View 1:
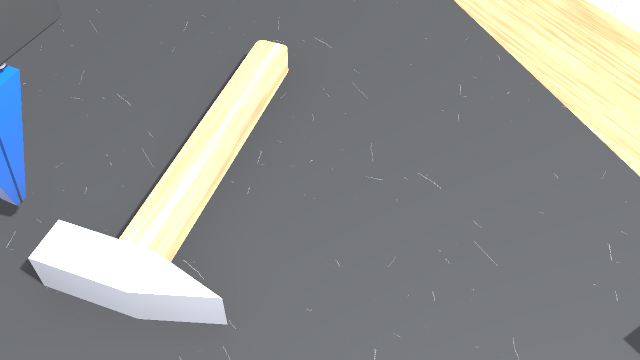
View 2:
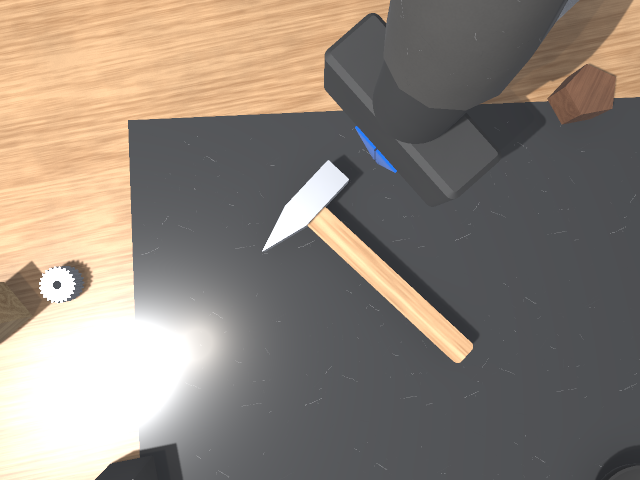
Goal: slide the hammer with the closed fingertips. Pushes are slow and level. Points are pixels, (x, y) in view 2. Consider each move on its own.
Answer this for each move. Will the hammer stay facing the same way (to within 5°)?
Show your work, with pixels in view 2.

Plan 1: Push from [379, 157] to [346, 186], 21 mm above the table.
Center of mass: [317, 212]
The line of the push goes through the center of mass.
That leaves almost no lever to turn it.
Answer: Yes.

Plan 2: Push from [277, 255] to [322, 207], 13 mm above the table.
Center of mass: [317, 212]
The line of the push goes through the center of mass.
That leaves almost no lever to turn it.
Answer: Yes.

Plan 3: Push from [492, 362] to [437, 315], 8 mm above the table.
Center of mass: [317, 212]
Looking along the push, its line passes 1 mm right of the center of mass.
That leaves almost no lever to turn it.
Answer: Yes.

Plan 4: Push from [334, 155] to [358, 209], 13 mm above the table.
Center of mass: [317, 212]
Looking along the push, its line passes 38 mm left of the center of mass.
Pushing on the left turns it clockwise.
Answer: No.

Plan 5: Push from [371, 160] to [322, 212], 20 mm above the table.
Center of mass: [317, 212]
Looking along the push, its line passes 4 mm left of the center of mass.
That leaves almost no lever to turn it.
Answer: Yes.
